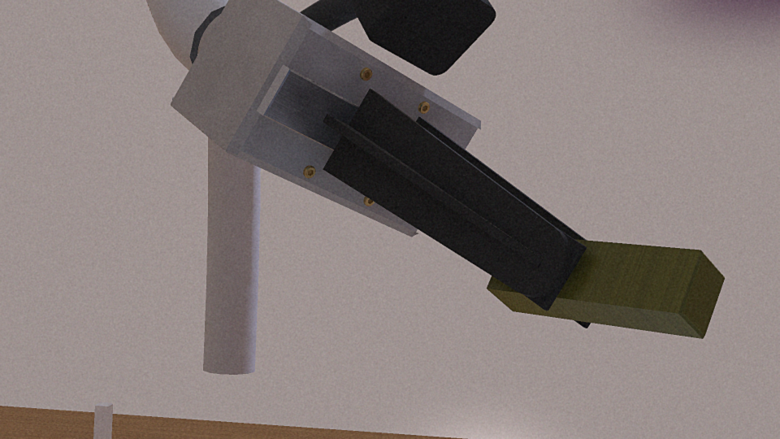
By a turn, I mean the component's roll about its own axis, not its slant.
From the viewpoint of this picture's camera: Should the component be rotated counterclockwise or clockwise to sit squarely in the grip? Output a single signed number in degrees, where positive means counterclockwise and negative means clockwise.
12
